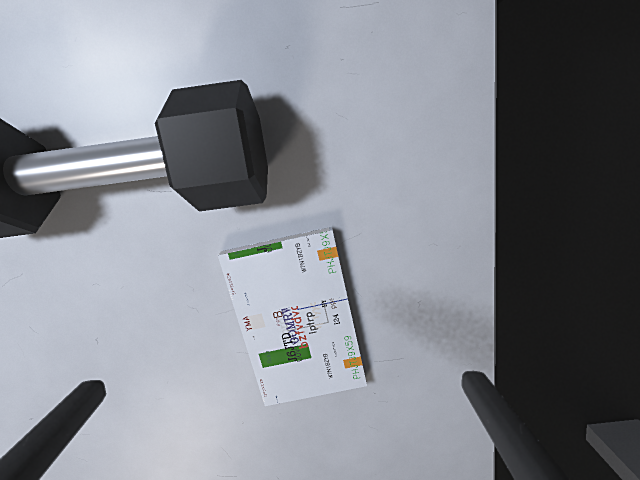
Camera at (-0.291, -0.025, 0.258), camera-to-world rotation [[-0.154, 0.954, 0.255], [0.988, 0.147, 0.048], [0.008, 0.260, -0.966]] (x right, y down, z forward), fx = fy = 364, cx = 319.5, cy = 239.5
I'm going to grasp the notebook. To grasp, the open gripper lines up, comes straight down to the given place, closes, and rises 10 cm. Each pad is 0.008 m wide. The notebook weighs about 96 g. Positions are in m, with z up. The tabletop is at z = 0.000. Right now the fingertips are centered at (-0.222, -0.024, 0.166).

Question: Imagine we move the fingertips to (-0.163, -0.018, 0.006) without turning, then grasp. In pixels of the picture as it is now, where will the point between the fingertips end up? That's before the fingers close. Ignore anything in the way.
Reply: (299, 316)

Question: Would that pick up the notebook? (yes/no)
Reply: yes

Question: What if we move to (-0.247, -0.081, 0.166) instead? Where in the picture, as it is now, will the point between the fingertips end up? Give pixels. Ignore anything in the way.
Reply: (82, 277)

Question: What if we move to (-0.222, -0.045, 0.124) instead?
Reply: (241, 310)
